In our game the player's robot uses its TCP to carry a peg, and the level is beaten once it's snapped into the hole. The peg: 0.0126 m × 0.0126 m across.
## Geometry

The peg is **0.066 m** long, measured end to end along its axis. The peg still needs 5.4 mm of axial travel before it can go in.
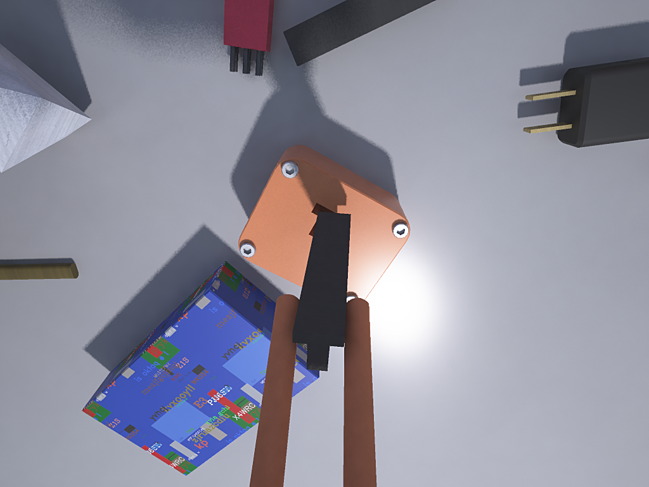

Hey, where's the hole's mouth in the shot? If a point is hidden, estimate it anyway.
(323, 224)
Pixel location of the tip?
(333, 226)
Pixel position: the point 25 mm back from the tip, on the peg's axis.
(329, 262)
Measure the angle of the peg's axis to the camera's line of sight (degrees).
29
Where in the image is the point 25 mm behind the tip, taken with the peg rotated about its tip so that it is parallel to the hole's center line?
(333, 254)
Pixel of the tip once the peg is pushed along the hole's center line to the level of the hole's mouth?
(333, 222)
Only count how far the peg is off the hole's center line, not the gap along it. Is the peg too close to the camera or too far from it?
Too close
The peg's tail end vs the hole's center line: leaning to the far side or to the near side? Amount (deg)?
7° to the far side
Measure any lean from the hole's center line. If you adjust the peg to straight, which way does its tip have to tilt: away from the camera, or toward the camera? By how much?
Away from the camera, 7 degrees
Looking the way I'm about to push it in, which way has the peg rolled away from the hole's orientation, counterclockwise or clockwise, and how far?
Counterclockwise, 26°.
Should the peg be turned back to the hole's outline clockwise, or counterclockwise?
clockwise
